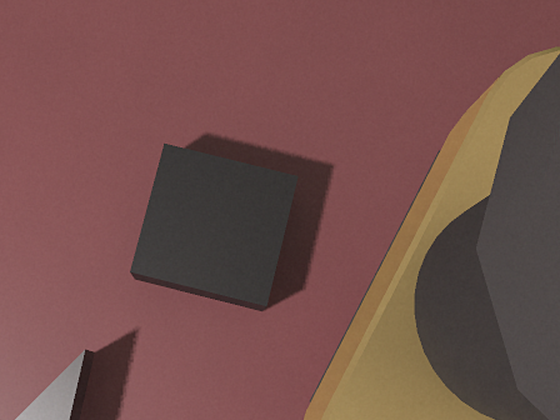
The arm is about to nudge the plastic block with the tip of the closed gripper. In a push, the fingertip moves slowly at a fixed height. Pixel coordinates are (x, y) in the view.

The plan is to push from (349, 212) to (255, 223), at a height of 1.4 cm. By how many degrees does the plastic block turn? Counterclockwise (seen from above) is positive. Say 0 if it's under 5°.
0
